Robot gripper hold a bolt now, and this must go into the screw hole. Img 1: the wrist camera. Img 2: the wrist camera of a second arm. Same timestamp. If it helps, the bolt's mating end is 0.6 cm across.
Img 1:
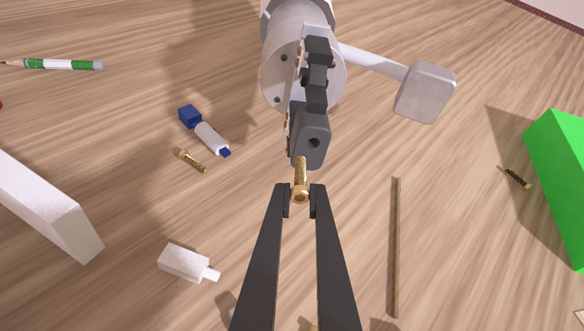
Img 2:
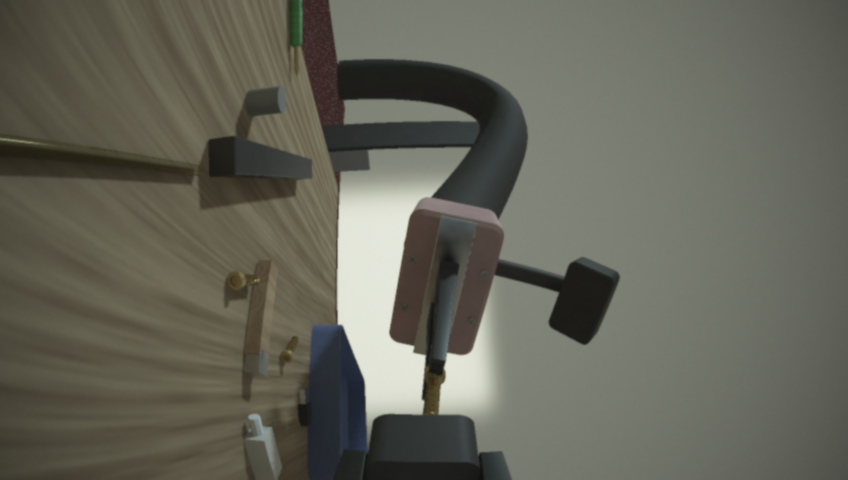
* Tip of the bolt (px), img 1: (300, 160)
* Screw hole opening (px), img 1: (313, 143)
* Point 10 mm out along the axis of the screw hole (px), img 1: (314, 155)
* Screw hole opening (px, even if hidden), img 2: (441, 430)
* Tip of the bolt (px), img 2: (430, 418)
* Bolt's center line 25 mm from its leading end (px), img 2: (434, 377)
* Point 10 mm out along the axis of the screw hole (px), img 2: (440, 408)
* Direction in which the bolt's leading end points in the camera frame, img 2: [-0.09, 0.28, -0.96]
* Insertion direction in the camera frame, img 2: [-0.01, 0.37, -0.93]
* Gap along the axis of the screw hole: 11.2 mm
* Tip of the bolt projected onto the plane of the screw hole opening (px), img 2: (430, 442)
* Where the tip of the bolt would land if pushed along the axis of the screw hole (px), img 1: (299, 146)
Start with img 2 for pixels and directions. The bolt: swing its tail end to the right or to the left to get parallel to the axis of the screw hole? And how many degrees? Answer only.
Left, 5°
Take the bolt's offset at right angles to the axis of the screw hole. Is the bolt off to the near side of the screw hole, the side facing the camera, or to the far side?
far
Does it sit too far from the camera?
Yes.
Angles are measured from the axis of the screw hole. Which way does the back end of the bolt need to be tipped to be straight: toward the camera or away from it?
The back end needs to be tipped toward the camera.
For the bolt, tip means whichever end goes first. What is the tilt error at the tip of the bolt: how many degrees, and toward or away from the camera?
5° toward the camera
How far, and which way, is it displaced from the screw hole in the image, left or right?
3.7 mm left
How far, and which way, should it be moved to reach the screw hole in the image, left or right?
3.7 mm right
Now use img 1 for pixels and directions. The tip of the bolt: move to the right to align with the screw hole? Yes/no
Yes
